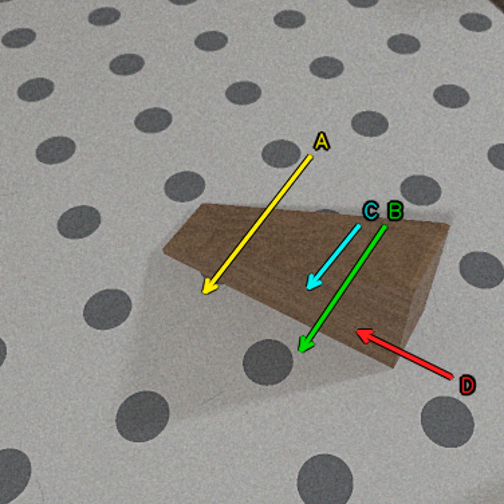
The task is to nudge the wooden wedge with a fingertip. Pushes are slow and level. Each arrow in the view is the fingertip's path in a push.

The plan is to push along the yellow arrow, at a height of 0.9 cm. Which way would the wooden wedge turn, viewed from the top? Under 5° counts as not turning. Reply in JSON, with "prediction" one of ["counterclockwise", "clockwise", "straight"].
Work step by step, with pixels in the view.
The push goes from [310, 156] to [205, 291].
In the view, it goes mostly down.
The center of mass is at [324, 271]. Projected to the push's height, it's at [324, 282].
The push's line passes left of the center of mass.
Pushing down, left of the center of mass, turns it counterclockwise.
Answer: {"prediction": "counterclockwise"}
